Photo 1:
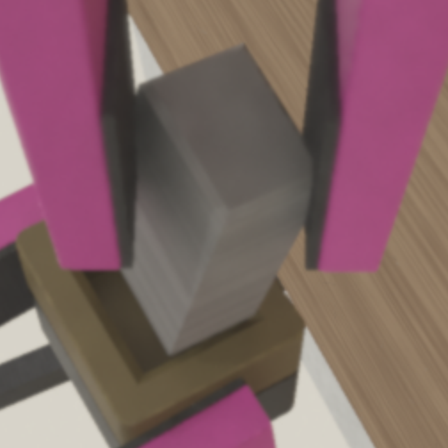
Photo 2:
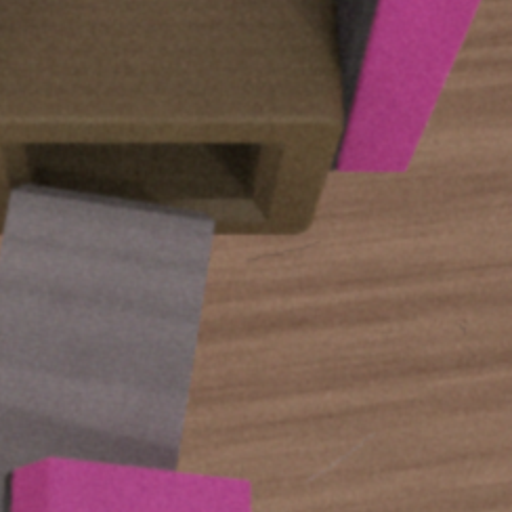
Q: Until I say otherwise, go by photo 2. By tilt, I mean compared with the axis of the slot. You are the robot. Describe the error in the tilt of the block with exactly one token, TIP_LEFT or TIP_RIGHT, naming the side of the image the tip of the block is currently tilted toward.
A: TIP_RIGHT
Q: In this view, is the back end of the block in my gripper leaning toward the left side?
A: Yes
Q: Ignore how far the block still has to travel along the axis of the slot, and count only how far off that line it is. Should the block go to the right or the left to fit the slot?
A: It should go to the right.
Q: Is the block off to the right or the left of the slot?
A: It's off to the left.
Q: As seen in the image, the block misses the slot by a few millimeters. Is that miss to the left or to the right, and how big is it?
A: To the left, 2.3 mm
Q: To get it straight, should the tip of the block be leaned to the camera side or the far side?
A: Lean it 6.6° to the far side.
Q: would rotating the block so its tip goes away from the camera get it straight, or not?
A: yes
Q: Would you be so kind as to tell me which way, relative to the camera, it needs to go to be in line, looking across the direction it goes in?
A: Toward the camera
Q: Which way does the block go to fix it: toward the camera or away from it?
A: Toward the camera, 1.9 mm.
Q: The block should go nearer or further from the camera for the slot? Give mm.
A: Nearer, 1.9 mm.
